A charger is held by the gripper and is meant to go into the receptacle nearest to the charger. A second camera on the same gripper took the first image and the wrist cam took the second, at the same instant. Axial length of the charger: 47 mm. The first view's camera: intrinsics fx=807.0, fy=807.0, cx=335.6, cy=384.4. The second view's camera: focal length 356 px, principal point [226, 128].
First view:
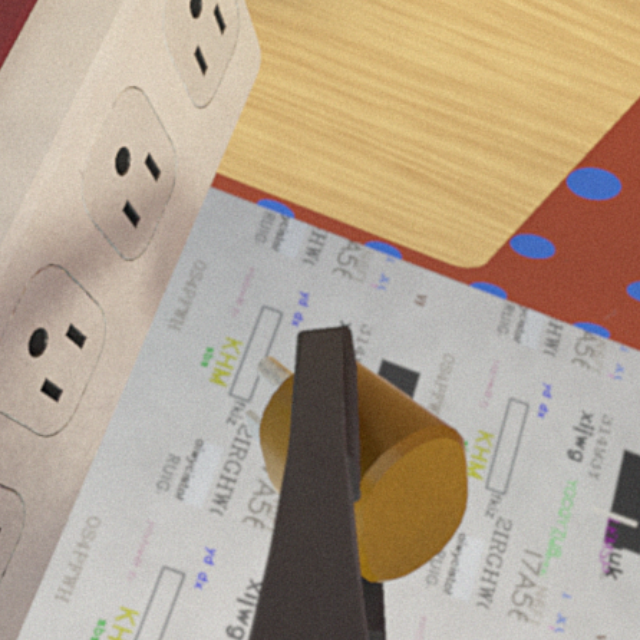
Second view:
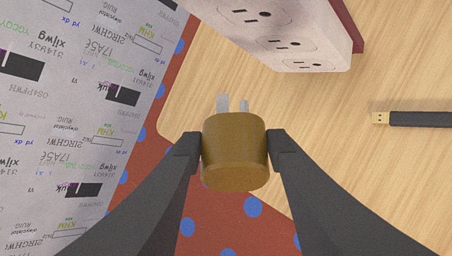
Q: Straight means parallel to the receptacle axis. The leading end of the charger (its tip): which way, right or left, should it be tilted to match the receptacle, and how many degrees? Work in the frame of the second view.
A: Right, 7.5°
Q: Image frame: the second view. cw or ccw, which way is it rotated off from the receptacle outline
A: cw
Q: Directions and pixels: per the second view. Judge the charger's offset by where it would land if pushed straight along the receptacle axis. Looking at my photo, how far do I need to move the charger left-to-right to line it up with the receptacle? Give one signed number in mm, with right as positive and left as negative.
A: +5.0 mm
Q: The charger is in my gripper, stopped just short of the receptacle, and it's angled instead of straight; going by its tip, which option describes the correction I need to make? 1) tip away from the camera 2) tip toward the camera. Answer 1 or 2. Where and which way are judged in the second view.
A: 2
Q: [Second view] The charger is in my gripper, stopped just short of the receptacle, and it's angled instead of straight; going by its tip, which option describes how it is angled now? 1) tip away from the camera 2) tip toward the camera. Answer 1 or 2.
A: 1
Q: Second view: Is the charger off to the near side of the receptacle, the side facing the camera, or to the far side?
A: far
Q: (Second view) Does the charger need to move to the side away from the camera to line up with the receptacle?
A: No
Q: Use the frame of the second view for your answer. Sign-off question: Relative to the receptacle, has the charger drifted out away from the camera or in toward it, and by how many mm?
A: Out away from the camera, 12.0 mm
